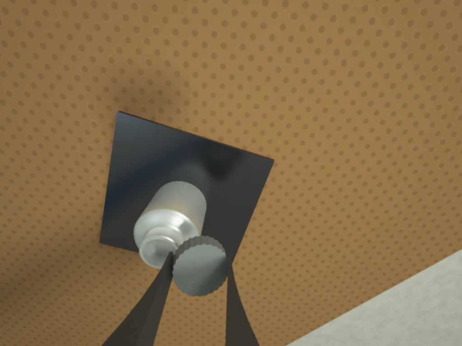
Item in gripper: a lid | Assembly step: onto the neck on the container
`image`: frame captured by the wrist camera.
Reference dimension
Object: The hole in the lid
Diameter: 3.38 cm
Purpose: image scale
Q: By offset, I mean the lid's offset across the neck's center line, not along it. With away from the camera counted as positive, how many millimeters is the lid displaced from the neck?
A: -16.4 mm

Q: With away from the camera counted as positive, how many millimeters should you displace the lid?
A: 16.4 mm

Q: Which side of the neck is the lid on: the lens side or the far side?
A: the lens side

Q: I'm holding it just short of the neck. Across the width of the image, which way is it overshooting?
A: To the right.

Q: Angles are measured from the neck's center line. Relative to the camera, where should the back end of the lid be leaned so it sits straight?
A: Away from the camera

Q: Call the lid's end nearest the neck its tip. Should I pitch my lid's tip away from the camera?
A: No.

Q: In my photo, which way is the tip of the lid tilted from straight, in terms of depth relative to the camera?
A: Away from the camera

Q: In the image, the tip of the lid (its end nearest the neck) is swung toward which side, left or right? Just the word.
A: left

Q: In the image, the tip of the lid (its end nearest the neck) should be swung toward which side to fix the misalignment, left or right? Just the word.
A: right

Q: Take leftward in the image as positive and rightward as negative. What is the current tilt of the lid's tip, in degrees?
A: 9.5°
